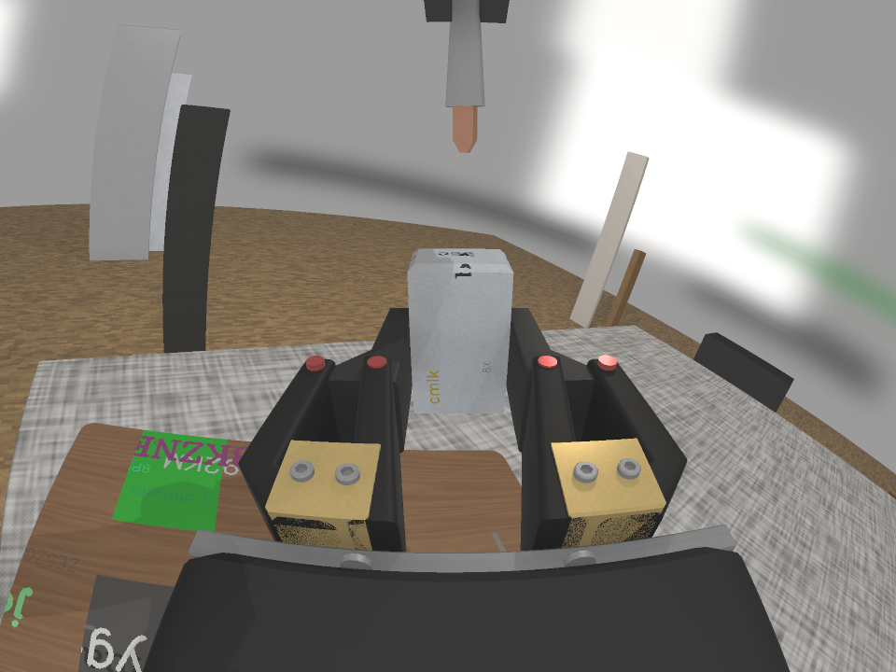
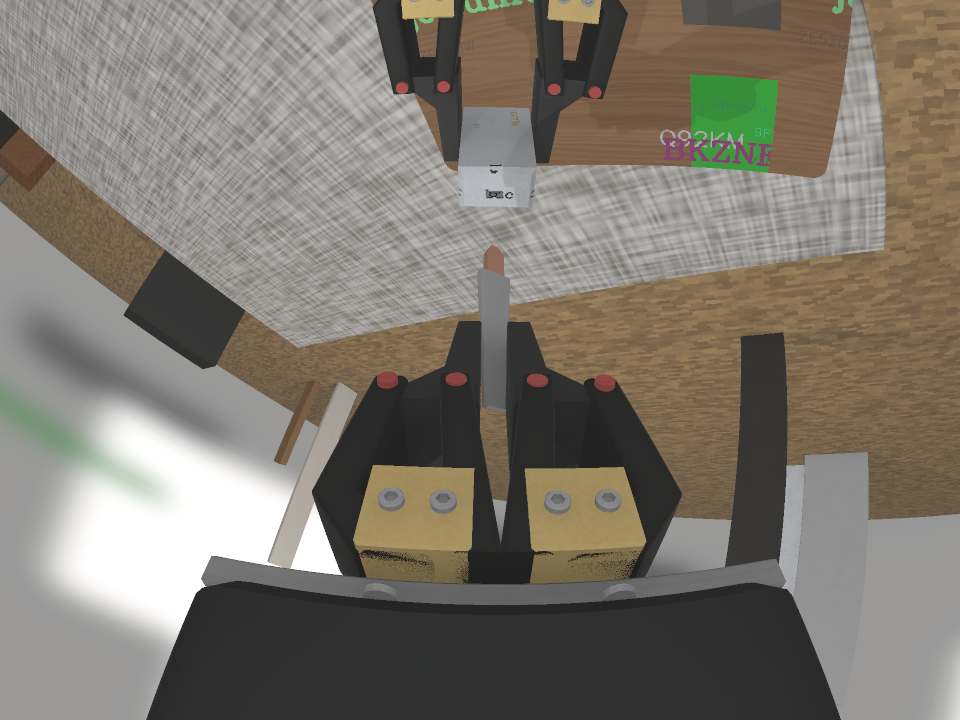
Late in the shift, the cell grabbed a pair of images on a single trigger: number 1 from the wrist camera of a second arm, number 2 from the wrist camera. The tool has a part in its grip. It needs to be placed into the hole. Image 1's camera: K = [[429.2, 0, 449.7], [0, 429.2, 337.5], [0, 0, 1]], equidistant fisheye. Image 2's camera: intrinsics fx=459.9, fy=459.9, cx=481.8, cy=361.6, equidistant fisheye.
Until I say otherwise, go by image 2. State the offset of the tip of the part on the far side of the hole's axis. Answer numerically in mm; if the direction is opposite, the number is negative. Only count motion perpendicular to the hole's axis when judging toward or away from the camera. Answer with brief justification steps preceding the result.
Image 2: leading end at (493, 247), hole at (494, 194)
Image 1: leading end at (464, 152), hole at (462, 254)
Let g be the gap along the axis, d the offset away from image 2's camera, and s the offset to the right in image 2
s ≈ -0.3 mm
In image 2 it looks 18.3 mm out along the axis: 0.63 g + 0.77 d = 18.3
In image 1 it looks 29.0 mm out along the axis: 0.96 g + 0.26 d - 0.01 s = 29.0
Solving: g = 30.5 mm, d = -1.2 mm
Final answer: -1.2
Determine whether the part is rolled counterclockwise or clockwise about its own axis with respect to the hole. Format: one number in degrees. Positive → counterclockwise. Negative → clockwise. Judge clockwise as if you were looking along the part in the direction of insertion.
-29
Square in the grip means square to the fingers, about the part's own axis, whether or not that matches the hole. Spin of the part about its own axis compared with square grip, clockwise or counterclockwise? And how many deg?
Clockwise, 29 degrees
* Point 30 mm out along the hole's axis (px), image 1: (463, 154)
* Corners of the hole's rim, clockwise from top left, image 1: (451, 252), (473, 252), (474, 255), (451, 255)
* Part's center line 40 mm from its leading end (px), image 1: (465, 17)
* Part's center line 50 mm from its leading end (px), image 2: (493, 376)
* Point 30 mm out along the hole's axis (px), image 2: (494, 248)
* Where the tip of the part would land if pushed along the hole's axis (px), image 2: (493, 191)
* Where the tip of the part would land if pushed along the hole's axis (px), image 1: (463, 255)
